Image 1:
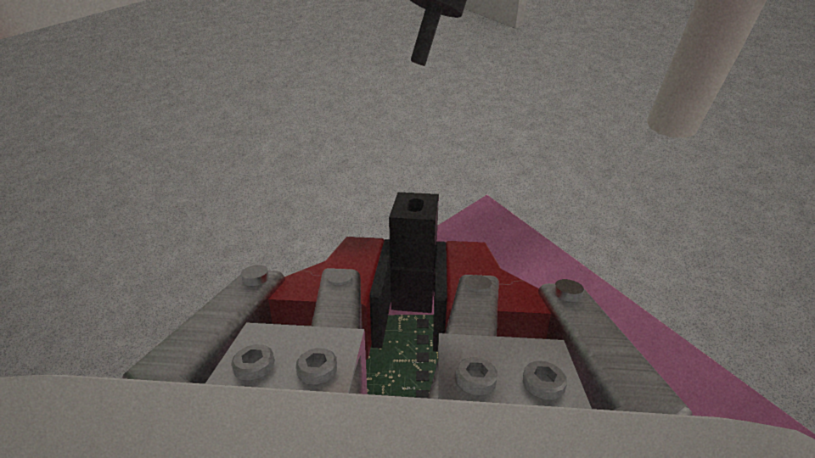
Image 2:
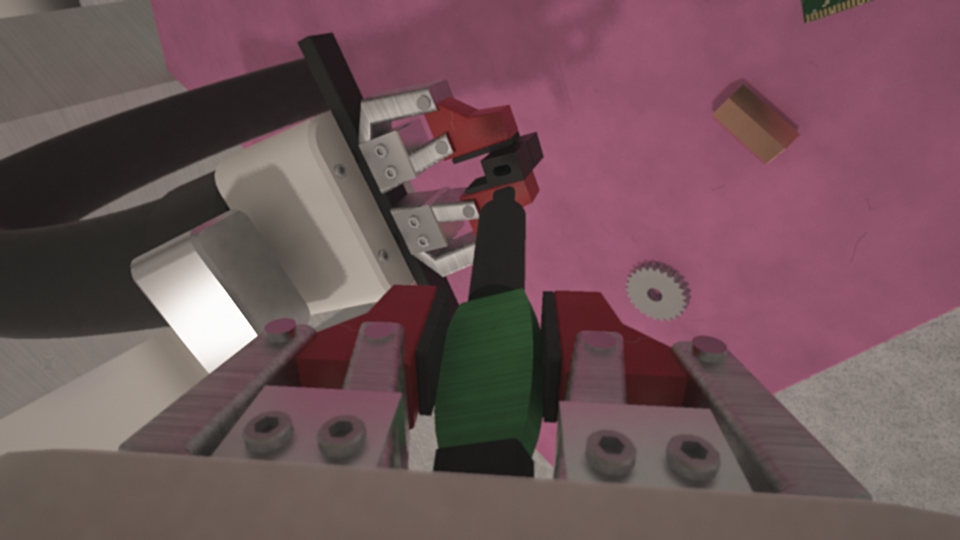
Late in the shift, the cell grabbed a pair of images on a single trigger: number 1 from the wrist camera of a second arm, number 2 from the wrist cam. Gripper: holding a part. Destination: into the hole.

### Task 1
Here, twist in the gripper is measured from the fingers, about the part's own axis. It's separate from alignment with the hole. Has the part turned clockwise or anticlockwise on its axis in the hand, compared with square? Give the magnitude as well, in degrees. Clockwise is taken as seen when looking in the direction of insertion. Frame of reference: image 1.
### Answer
21.6° anticlockwise
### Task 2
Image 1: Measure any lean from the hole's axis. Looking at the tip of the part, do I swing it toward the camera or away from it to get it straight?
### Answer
Away
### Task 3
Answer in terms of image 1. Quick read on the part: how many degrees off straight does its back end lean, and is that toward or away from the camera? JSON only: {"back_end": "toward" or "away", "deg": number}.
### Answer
{"back_end": "away", "deg": 10.9}
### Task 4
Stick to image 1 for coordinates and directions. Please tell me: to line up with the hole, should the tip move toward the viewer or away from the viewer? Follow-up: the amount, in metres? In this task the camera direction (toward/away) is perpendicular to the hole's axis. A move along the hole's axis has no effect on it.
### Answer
0.0108 m toward
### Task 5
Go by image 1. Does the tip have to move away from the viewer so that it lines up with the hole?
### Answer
No
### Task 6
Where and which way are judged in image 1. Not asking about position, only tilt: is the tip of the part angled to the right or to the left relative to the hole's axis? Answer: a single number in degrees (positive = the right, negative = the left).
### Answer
-17.2
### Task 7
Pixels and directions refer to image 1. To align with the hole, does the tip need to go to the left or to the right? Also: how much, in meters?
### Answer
0.0002 m left
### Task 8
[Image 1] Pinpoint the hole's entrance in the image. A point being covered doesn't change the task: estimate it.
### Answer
(415, 204)
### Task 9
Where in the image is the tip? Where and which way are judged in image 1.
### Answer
(417, 63)
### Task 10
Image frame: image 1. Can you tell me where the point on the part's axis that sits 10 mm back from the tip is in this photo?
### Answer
(434, 9)
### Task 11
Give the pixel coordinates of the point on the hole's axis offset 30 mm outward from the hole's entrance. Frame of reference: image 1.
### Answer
(417, 46)
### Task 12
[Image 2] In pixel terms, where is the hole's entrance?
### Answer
(501, 170)
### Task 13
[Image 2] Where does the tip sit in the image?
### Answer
(504, 192)
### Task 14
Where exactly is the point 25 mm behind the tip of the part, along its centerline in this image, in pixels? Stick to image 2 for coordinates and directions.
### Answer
(499, 256)
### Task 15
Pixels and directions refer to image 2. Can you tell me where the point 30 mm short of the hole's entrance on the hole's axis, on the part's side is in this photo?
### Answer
(463, 208)
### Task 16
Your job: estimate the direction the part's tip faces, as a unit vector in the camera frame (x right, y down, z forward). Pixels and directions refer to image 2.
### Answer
[0.08, -0.68, 0.73]
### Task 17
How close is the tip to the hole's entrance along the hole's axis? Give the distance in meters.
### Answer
0.0260 m
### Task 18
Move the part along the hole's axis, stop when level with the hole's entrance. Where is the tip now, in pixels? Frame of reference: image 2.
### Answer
(532, 160)
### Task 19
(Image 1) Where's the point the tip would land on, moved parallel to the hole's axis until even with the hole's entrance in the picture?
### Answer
(416, 184)
